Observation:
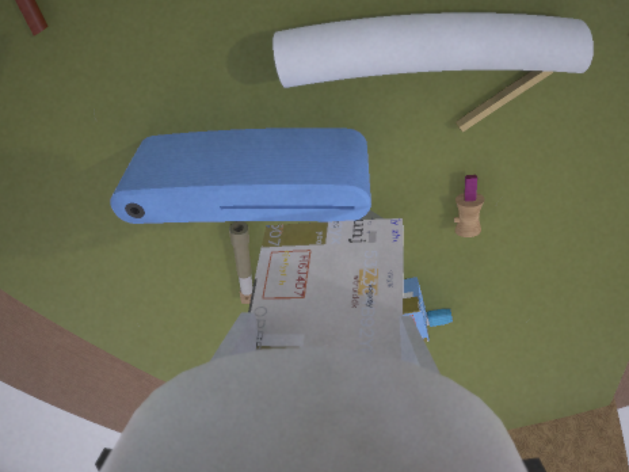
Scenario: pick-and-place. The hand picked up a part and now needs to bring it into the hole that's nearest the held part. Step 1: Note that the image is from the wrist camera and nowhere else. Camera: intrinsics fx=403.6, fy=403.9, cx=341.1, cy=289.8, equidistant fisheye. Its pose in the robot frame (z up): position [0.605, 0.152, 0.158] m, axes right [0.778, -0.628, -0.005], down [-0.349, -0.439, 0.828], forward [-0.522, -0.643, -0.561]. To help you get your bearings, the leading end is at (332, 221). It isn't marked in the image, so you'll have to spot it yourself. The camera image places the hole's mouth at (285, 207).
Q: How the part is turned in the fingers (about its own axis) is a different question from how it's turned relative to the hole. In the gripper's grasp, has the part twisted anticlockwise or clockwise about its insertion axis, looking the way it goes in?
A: Anticlockwise
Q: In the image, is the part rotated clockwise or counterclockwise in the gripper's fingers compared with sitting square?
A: counterclockwise
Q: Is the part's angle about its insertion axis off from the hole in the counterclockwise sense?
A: Yes.
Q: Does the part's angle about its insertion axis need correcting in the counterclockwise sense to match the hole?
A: No.
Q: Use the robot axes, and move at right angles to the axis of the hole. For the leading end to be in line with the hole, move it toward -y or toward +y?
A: +y
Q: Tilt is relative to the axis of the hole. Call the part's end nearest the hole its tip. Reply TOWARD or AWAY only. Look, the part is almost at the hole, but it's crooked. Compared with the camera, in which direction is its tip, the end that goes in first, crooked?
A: TOWARD
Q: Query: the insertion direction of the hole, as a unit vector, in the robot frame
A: [0.00, 0.00, -1.00]
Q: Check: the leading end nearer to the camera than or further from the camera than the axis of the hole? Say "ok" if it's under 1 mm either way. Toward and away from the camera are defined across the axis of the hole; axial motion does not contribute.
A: Nearer
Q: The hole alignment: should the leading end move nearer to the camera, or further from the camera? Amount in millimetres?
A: Further, 2.3 mm
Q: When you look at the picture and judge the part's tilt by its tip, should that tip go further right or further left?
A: The tip should go further left.
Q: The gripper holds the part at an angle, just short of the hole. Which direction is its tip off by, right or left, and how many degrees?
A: Right, 3.4 degrees
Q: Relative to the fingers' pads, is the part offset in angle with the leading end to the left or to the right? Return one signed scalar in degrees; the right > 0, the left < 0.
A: +4.1
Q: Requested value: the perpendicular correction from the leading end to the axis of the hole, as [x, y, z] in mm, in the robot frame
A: [-14.6, 11.7, 0.0]
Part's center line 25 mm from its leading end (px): (325, 278)
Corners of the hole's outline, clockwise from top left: (220, 206), (353, 206), (353, 209), (221, 209)
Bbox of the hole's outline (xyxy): [220, 206, 353, 209]
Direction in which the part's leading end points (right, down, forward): [0.08, -0.88, 0.47]
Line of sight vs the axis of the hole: 44.6 deg
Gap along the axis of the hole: 8.5 mm
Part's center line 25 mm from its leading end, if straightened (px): (330, 274)
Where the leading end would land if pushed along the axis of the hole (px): (332, 206)
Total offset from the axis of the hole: 18.7 mm
